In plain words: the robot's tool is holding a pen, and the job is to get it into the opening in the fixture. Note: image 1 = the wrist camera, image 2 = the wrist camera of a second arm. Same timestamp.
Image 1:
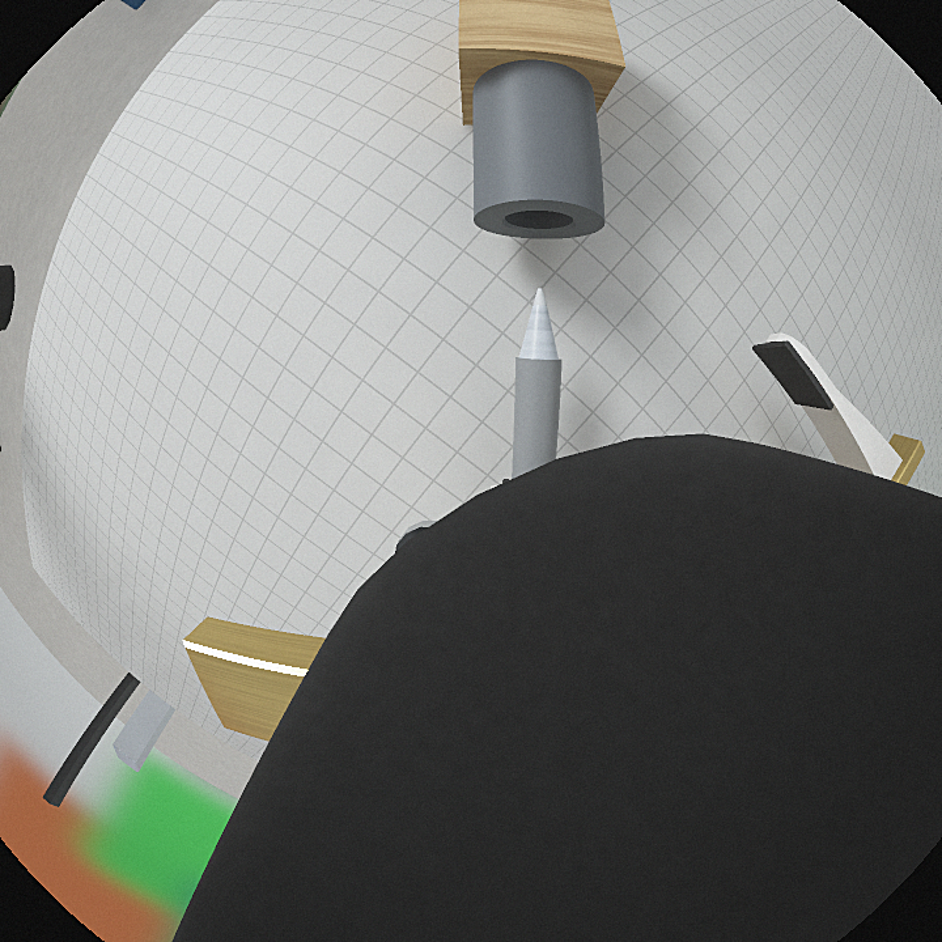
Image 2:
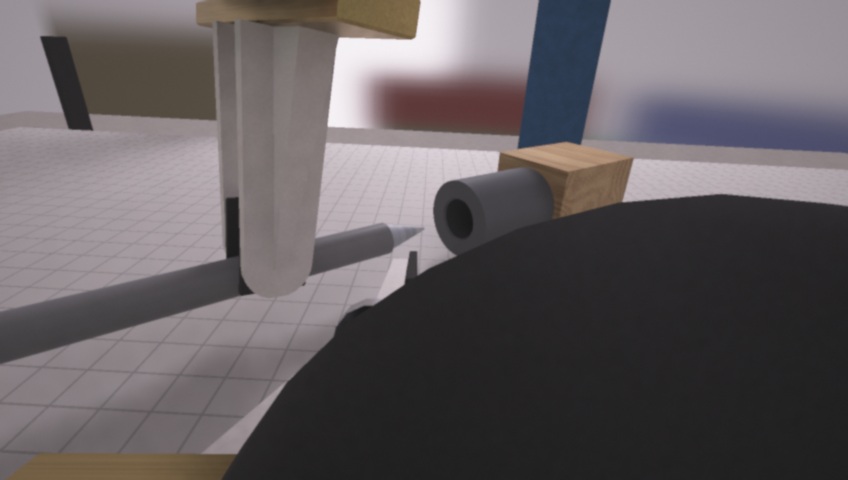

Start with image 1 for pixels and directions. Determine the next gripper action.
It's lined up and straight, so push it straight in.
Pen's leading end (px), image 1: (540, 288)
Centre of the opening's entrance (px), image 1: (539, 222)
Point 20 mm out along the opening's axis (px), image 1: (539, 307)
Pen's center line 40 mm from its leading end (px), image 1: (534, 463)
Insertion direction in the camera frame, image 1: [0.00, -0.94, -0.34]
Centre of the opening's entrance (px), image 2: (457, 219)
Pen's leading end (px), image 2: (423, 228)
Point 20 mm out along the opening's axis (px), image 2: (413, 231)
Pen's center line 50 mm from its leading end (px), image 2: (279, 265)
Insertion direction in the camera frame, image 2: [0.80, -0.22, 0.56]
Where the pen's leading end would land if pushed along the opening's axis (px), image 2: (457, 219)
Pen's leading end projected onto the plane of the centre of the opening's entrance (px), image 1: (539, 222)
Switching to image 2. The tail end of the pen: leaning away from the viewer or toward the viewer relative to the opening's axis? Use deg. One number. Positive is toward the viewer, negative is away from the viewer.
0
